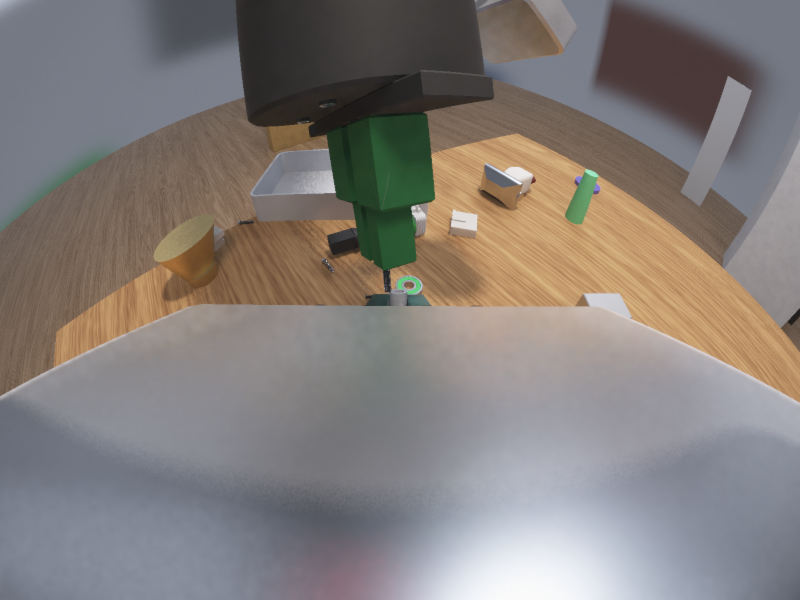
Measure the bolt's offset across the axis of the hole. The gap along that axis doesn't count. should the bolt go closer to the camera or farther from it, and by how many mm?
farther from the camera, 2 mm
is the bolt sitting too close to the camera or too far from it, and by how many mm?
too close to the camera, 2 mm
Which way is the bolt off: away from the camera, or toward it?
toward
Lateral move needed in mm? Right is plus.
4 mm
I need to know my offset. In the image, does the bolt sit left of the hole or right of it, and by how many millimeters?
Left of it, 4 mm
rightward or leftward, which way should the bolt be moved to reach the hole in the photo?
rightward
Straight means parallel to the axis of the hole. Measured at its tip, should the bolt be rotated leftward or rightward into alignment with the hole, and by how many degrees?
Leftward, 5°
